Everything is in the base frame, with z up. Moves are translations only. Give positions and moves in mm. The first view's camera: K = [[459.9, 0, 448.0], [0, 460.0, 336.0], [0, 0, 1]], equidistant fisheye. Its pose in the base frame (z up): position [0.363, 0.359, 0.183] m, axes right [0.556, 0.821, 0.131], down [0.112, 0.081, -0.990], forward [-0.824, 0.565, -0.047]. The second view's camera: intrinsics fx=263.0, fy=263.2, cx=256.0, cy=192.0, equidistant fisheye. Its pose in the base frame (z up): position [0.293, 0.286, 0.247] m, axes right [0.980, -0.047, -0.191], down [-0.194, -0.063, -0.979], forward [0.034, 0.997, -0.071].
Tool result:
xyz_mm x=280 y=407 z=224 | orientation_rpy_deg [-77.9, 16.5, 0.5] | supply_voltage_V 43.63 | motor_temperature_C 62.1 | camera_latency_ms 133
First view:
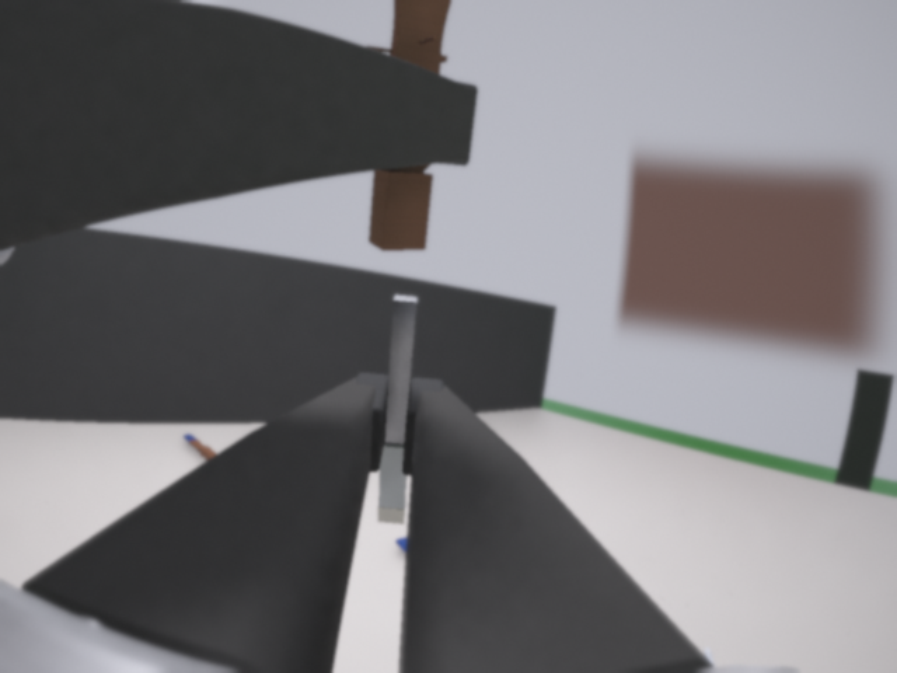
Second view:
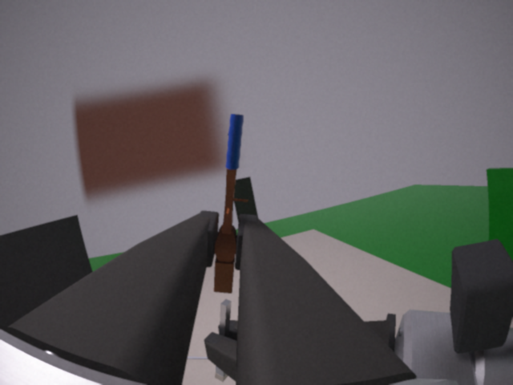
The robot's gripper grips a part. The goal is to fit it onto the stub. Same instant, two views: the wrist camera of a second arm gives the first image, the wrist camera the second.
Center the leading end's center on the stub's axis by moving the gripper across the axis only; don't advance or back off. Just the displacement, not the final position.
x=2 y=2 z=0
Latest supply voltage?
43.63 V
